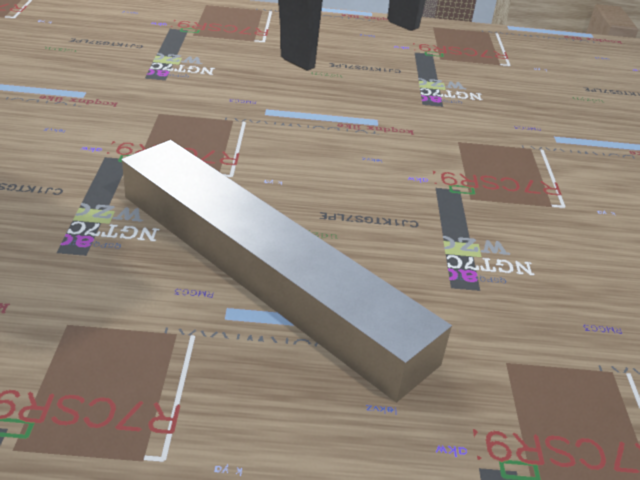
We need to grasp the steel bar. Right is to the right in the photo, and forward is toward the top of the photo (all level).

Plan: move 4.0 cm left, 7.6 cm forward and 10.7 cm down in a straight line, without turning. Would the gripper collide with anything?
No
